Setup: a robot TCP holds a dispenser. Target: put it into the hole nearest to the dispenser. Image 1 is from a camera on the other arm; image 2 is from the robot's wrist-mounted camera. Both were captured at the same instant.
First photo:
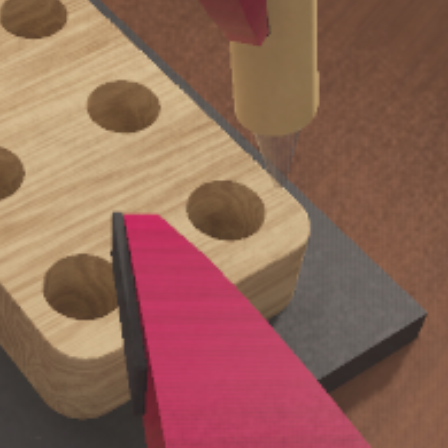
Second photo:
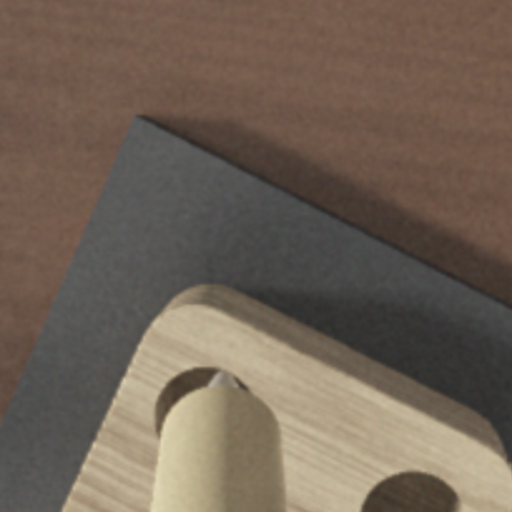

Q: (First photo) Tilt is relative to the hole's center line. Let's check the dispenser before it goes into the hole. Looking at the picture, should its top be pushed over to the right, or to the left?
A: Right
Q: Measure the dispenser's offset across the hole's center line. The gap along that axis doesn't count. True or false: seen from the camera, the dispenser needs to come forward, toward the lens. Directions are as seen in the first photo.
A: False
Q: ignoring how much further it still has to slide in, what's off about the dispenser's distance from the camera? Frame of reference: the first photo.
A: it's too close
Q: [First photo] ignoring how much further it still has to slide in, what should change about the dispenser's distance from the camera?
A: make it farther
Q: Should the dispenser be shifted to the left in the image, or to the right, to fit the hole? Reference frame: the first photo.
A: It should be shifted to the left.
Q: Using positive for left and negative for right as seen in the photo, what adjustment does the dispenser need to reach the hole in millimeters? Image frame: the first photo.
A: +10 mm
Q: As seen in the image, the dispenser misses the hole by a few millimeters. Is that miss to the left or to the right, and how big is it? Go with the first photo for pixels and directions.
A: To the right, 10 mm
